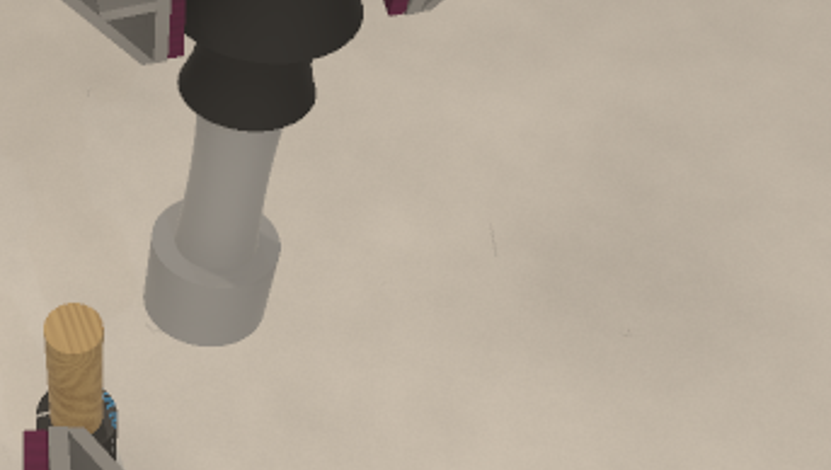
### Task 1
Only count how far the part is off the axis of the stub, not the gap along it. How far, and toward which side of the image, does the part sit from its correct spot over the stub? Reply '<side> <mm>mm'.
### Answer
right 23.7mm
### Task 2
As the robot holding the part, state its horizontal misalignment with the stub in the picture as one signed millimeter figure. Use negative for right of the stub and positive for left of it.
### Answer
-23.7 mm
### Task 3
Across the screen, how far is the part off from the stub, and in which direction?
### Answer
23.7 mm to the right
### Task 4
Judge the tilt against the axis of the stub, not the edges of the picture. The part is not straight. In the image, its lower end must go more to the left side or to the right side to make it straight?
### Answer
right
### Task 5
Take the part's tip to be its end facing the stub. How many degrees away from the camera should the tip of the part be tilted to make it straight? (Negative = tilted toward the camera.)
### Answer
9°
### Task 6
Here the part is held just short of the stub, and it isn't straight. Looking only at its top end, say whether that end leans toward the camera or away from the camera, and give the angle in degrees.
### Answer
Away from the camera, 9°
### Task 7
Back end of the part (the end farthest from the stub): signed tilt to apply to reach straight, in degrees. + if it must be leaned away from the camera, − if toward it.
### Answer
-9°
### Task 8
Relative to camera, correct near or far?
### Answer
Near
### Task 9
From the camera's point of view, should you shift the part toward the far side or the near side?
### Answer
The near side
